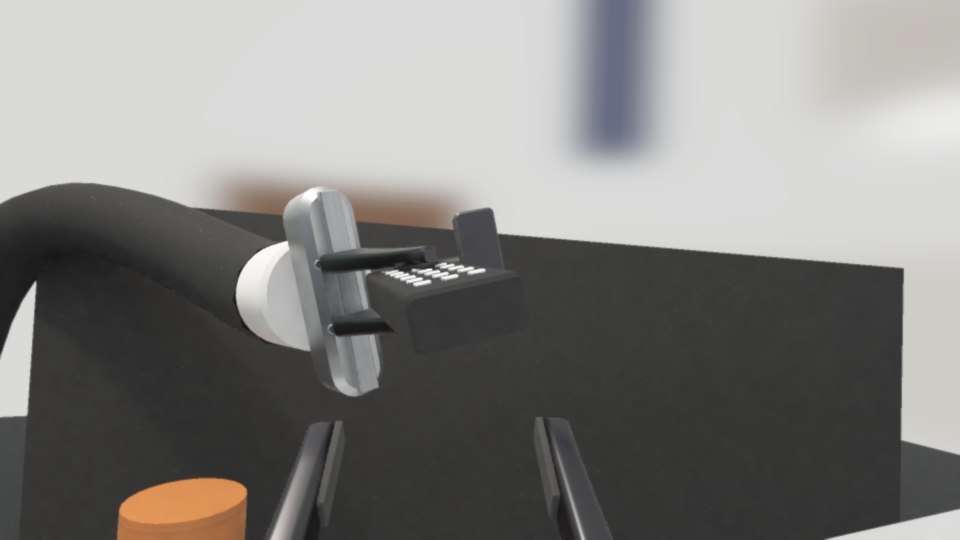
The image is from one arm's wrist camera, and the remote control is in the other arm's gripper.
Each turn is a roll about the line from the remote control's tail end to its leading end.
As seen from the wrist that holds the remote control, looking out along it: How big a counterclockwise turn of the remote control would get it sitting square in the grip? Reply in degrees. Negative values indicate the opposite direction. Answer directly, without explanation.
+0.1
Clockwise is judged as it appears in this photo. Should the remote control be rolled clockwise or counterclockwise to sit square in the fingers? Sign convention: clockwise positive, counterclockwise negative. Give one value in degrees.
+0.1
